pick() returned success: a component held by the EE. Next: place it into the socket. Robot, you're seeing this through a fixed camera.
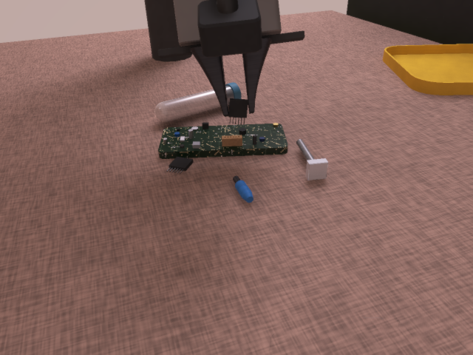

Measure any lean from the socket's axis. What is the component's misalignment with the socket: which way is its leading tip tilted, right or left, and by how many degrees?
Left, 6.1 degrees

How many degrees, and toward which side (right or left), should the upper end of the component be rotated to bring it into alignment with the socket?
6.1° to the left

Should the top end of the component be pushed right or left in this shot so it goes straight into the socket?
Left.

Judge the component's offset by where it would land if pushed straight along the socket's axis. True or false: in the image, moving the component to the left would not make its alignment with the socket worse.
True
